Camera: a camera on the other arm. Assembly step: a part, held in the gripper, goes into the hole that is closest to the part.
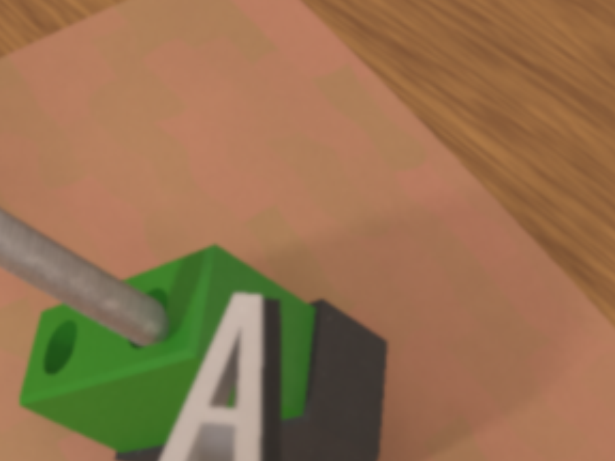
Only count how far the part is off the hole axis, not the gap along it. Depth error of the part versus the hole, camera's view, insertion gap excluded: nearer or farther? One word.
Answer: nearer
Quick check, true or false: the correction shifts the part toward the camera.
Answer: False
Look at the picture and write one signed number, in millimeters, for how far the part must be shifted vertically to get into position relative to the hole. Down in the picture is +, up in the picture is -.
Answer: -1 mm
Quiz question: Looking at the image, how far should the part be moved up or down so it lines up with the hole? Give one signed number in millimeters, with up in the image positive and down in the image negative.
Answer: +1 mm
